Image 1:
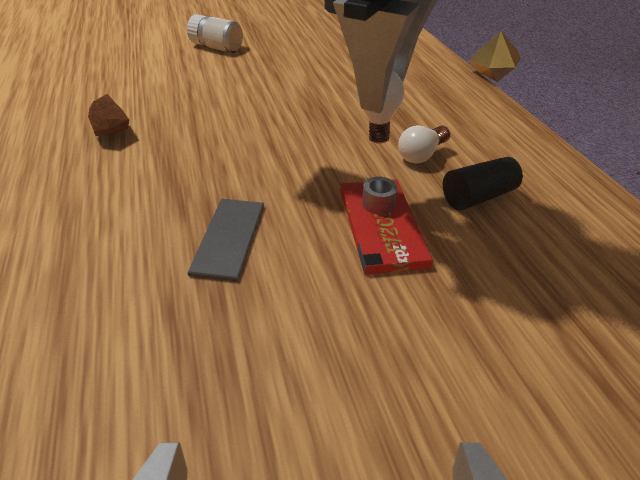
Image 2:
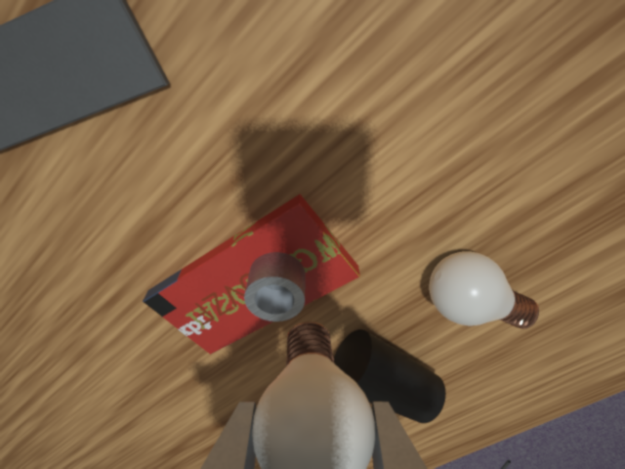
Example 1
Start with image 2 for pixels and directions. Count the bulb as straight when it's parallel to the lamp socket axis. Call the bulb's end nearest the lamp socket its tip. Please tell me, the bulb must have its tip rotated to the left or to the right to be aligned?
To the right.
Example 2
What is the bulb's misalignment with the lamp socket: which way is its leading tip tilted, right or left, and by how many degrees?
Left, 3 degrees
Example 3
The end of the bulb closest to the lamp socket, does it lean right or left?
It leans left.
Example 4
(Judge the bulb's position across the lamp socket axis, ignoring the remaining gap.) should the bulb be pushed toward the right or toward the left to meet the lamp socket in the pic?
toward the left
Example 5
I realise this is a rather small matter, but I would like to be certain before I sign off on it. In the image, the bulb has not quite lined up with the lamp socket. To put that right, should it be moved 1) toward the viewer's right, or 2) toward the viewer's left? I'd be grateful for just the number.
2
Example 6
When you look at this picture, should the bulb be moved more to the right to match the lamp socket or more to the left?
left
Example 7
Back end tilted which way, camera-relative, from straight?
Toward the camera.
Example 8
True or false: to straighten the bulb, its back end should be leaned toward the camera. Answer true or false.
false
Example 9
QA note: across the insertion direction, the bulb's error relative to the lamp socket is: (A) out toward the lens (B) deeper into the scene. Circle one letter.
A
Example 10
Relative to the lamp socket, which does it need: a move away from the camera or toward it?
away
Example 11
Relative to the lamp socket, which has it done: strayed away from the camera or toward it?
toward
